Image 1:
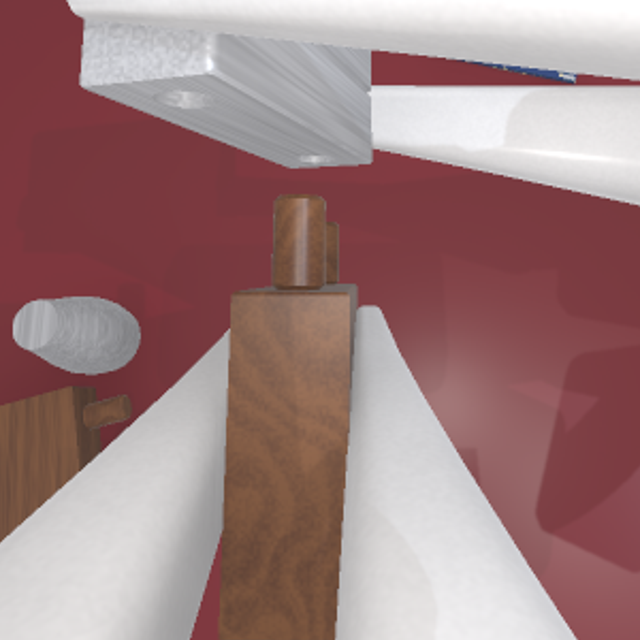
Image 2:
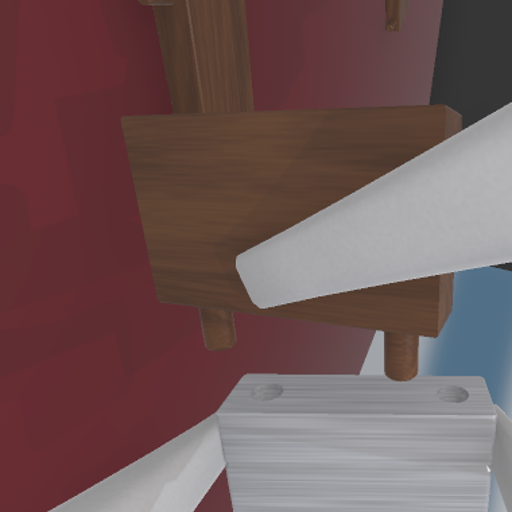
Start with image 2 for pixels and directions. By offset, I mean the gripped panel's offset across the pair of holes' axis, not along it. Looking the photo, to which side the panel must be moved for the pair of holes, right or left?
Right
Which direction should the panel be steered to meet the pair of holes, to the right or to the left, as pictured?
It should be steered to the right.
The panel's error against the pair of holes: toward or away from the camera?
Toward
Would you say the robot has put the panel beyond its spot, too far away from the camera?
No
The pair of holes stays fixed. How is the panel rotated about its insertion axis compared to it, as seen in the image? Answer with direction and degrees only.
clockwise 17 degrees
